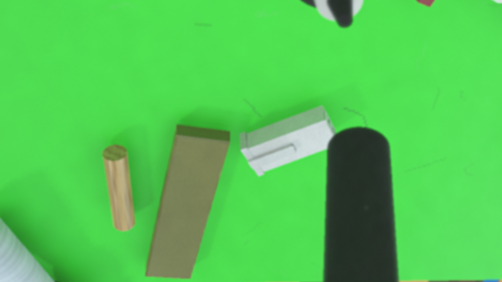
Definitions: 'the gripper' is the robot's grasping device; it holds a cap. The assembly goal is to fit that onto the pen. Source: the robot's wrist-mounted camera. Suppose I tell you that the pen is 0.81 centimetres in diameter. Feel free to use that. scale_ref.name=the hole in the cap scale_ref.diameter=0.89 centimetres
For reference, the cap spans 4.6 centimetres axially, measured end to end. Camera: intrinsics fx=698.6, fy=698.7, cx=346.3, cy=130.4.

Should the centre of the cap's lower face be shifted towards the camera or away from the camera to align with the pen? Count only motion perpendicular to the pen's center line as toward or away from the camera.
Towards
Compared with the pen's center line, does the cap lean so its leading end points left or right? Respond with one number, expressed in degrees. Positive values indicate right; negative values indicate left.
9
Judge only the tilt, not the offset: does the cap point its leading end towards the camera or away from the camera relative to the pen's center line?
Away
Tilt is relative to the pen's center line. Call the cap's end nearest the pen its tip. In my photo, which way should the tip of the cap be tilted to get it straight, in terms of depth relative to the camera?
Toward the camera
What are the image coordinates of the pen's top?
(345, 21)
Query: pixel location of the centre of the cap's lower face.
(358, 148)
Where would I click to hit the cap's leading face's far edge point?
(364, 170)
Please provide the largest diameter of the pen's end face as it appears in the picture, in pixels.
16
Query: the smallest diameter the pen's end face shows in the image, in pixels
14
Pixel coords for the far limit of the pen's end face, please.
(346, 27)
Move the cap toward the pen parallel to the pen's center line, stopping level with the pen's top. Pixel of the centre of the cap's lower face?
(357, 141)
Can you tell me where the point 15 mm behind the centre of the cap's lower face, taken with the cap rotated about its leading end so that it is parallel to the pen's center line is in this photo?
(374, 215)
